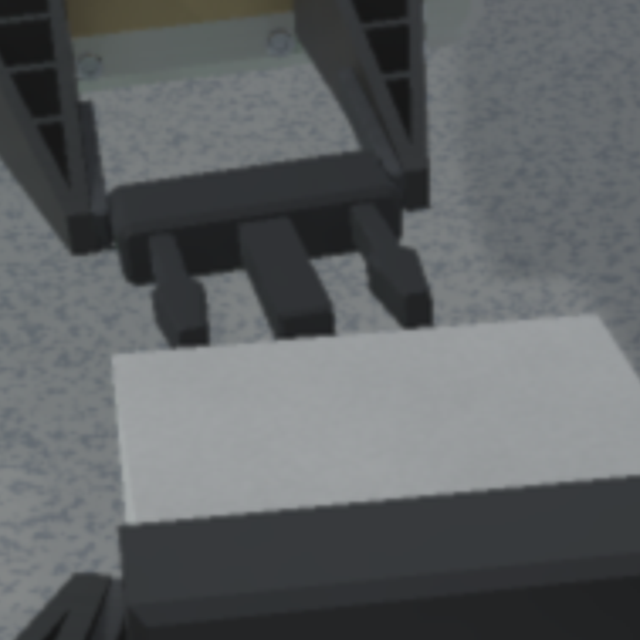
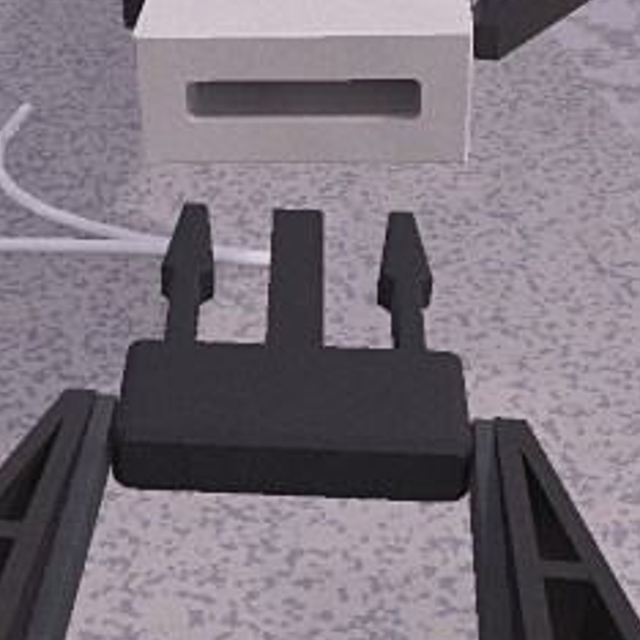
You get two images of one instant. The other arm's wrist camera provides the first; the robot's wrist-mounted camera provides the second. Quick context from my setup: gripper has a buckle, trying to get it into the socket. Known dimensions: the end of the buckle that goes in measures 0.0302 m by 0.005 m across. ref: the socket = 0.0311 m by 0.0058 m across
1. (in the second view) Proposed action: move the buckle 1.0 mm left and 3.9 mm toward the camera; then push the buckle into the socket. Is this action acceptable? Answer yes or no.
No. Swing the buckle's rear end 2 deg left and 3 deg toward the camera, pivoting on its leading end. Twist it 4 deg counterclockwise, as seen from its rear end. Then make that move, and push it straight in.
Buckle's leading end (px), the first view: x=308, y=331
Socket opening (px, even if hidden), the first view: x=358, y=422
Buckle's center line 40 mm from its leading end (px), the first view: x=248, y=206
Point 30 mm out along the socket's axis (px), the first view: x=308, y=285
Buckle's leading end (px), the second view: x=297, y=225
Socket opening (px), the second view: x=302, y=100
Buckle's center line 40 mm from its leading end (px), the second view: x=291, y=442
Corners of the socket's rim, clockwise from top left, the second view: x=184, y=81, x=421, y=78, x=420, y=120, x=187, y=121
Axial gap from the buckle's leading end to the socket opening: 27.1 mm
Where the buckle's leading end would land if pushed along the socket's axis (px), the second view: x=307, y=128
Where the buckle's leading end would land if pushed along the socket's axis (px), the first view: x=353, y=460
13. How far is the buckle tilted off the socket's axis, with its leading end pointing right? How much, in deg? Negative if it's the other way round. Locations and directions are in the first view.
3
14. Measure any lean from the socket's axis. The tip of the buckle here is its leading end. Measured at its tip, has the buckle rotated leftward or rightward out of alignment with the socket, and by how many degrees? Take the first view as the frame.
Rightward, 3°
